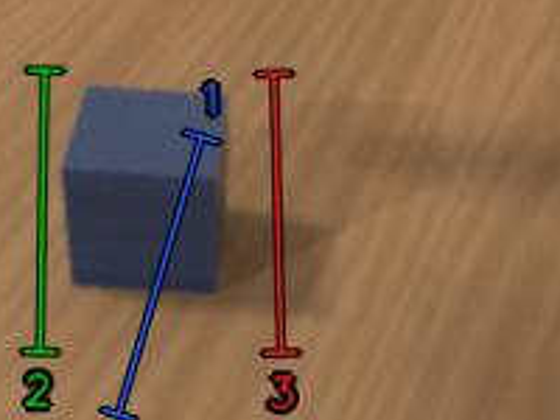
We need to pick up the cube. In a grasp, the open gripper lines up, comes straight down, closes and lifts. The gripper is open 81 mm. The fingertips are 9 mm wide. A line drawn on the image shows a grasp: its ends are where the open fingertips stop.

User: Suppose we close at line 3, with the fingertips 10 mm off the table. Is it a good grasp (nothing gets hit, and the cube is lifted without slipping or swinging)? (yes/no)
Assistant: no
